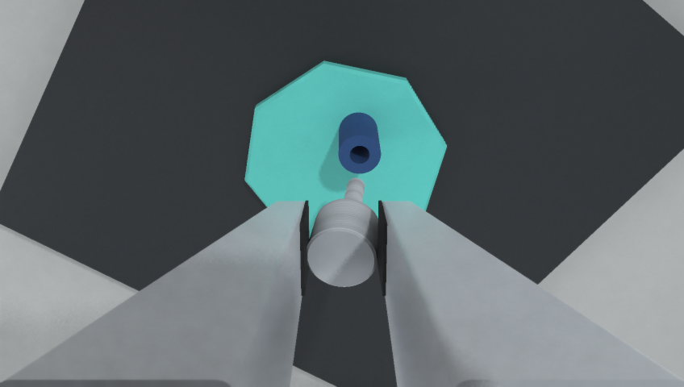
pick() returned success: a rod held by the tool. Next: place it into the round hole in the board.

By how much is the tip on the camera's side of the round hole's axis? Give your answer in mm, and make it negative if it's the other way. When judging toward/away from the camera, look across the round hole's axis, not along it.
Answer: -5.8
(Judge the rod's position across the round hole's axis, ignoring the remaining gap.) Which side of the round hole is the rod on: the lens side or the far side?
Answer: the far side
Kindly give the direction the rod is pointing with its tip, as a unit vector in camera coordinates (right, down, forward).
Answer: [0.12, -0.48, 0.87]
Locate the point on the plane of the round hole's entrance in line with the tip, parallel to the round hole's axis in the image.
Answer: [355, 174]
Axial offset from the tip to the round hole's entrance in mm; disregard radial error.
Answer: 6.4 mm
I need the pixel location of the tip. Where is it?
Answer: [356, 185]
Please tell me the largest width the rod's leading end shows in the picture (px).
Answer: 18 px
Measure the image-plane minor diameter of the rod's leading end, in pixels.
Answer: 15 px
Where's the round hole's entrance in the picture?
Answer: [359, 154]
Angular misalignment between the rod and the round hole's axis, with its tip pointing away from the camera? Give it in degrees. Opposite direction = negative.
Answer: 0.6
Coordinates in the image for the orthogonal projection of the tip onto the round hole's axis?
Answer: [360, 165]
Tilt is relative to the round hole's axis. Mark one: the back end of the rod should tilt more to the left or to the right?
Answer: right
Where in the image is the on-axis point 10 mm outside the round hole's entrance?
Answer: [360, 171]
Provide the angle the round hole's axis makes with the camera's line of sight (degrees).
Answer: 25.0°
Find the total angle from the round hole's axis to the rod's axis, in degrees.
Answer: 6.7°
